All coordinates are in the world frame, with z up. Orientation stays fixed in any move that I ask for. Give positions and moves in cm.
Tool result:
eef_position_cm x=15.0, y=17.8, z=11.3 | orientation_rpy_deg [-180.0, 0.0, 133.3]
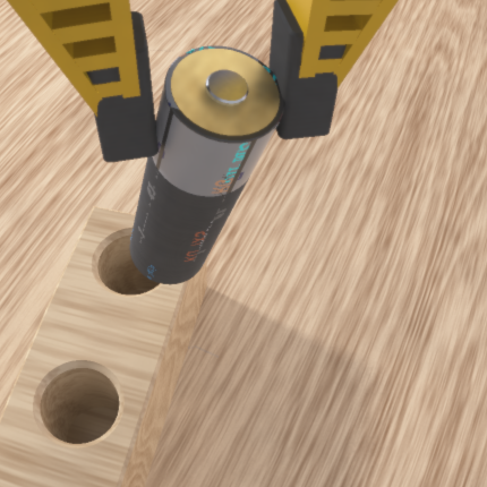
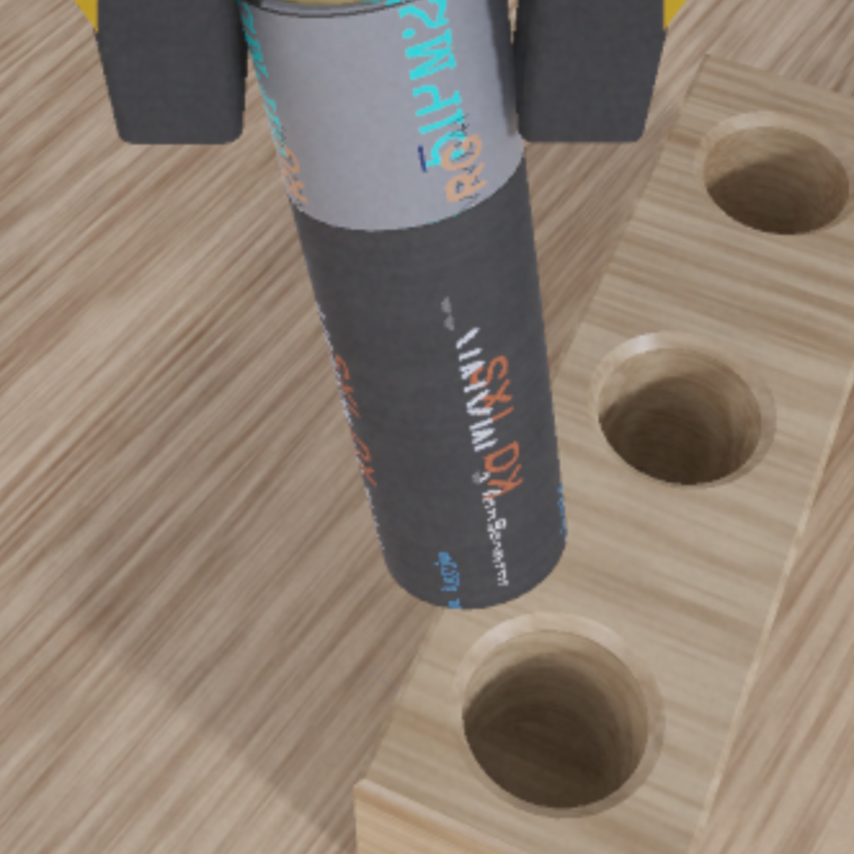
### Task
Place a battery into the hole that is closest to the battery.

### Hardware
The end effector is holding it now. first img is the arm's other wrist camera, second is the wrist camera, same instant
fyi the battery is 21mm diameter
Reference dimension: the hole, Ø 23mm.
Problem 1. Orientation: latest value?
[-180.0, 0.0, 133.3]

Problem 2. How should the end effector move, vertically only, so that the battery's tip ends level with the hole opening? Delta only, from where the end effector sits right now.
x=0.0, y=0.0, z=-2.1
